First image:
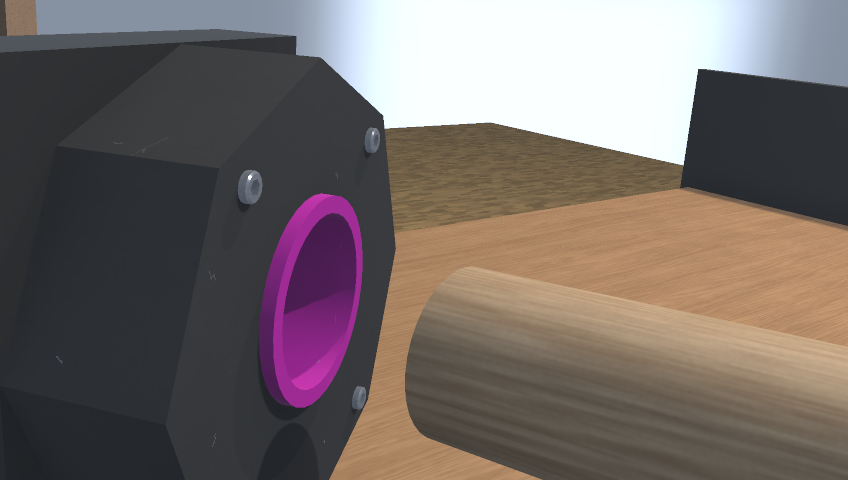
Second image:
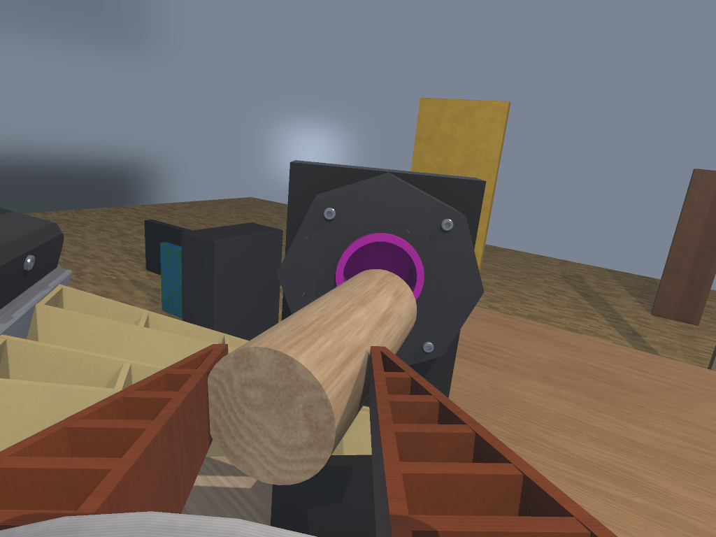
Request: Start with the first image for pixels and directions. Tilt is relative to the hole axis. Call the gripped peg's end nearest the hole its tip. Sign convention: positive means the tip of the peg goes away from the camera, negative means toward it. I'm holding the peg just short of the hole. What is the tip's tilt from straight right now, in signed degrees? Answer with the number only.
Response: 18
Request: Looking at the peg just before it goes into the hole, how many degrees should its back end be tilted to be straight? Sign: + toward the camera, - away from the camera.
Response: -18°
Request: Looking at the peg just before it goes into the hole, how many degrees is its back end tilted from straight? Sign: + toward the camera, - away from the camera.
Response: +18°
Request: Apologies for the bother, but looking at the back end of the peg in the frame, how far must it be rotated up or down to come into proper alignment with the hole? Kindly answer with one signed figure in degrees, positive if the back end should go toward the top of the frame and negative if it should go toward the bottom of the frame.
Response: +4°
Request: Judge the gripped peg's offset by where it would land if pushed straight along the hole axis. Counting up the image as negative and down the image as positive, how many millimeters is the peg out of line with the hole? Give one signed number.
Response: +4.4 mm
